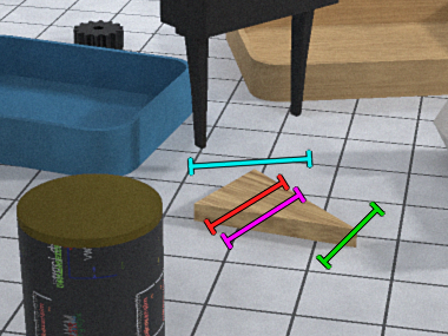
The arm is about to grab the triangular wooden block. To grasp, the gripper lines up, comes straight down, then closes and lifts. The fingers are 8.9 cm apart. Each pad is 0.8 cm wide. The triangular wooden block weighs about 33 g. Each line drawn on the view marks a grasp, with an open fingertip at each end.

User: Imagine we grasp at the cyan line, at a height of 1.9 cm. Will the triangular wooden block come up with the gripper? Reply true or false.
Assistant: false
